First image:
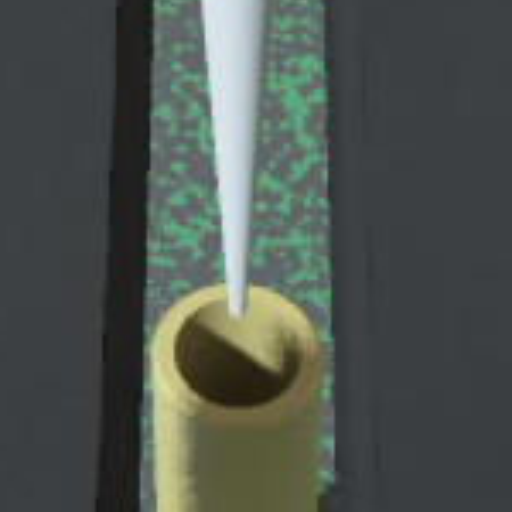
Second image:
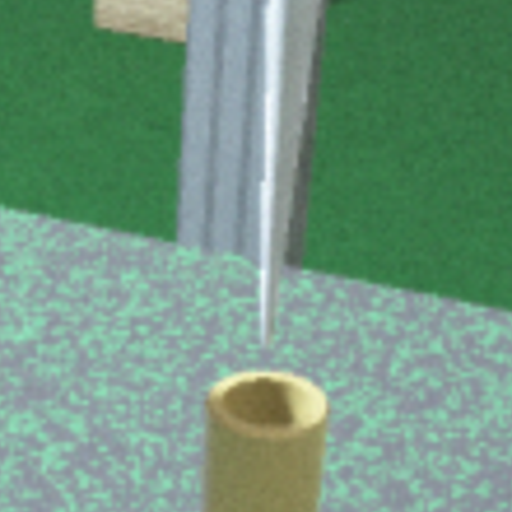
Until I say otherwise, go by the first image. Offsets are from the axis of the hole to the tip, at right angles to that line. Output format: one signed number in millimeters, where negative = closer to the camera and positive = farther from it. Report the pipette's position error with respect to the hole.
-1
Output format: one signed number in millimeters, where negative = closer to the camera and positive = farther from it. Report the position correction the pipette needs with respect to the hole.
1
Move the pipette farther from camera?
Yes
